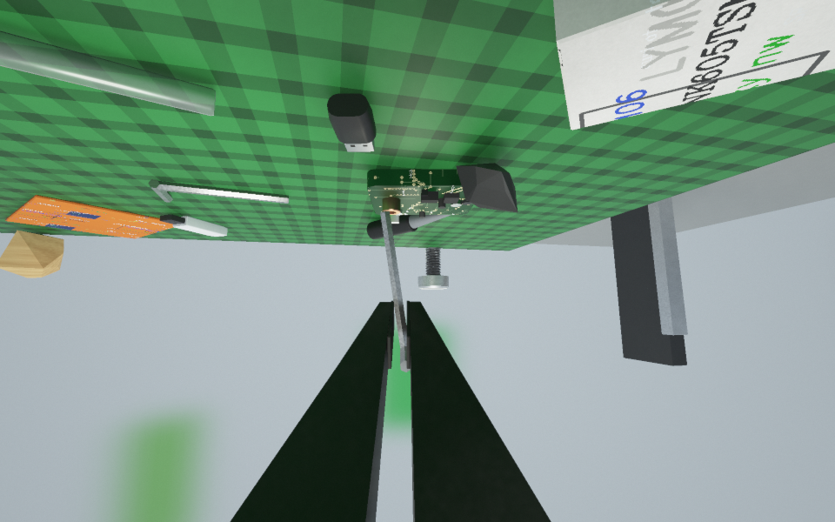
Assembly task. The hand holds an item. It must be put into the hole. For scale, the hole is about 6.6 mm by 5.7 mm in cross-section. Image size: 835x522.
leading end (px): [384, 211]
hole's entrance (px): [391, 212]
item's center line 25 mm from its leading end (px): [391, 258]
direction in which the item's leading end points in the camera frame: [-0.14, -0.99, -0.04]
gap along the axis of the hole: 6.6 mm
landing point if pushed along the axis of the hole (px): [385, 199]
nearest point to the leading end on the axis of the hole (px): [391, 223]
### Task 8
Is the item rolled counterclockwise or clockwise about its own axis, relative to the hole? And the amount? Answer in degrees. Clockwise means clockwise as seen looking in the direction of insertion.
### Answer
Can't tell exactly from this view: probably between 13° clockwise and 30° counterclockwise. A closer look or another angle would help.
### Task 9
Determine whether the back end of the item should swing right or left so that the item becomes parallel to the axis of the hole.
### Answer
left
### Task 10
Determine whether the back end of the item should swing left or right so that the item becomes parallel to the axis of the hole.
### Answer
left
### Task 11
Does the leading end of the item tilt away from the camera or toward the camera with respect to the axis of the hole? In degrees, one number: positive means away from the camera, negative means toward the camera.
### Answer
-10
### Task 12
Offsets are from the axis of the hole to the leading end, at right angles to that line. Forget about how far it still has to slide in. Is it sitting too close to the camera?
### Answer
Yes
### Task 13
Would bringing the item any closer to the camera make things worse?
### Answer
Yes
